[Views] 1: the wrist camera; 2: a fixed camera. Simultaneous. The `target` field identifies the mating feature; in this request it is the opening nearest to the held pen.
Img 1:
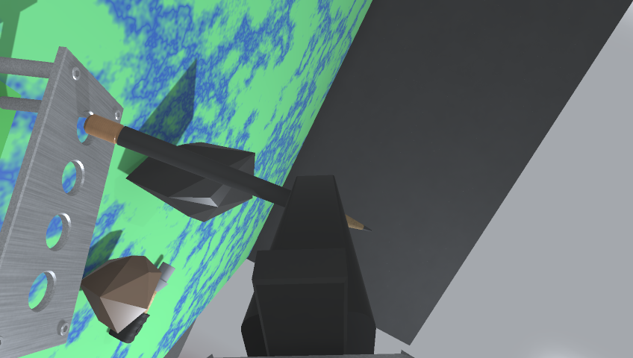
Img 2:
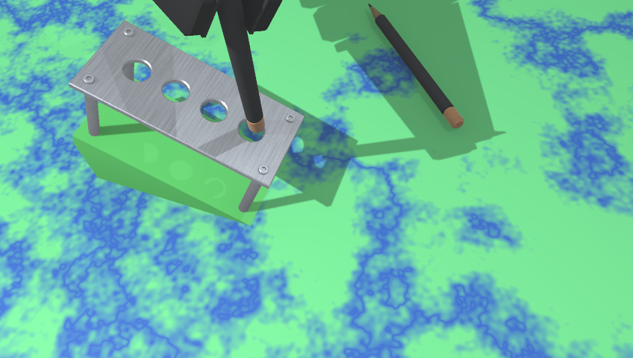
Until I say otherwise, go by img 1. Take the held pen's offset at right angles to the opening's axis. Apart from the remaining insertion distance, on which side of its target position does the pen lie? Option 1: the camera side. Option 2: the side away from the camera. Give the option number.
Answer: 1

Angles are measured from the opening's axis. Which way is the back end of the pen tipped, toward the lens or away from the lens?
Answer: Away from the lens

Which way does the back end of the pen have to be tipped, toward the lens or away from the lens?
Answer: Toward the lens

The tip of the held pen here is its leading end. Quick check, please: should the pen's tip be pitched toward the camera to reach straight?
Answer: No

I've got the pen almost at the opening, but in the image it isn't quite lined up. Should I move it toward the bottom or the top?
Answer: bottom

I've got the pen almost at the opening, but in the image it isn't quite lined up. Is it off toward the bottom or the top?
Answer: top

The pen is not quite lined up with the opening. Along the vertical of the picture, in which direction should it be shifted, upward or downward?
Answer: Downward

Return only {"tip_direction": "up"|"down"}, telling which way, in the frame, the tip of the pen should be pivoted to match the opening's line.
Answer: {"tip_direction": "down"}

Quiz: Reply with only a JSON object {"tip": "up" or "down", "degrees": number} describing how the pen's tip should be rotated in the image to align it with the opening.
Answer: {"tip": "down", "degrees": 17}
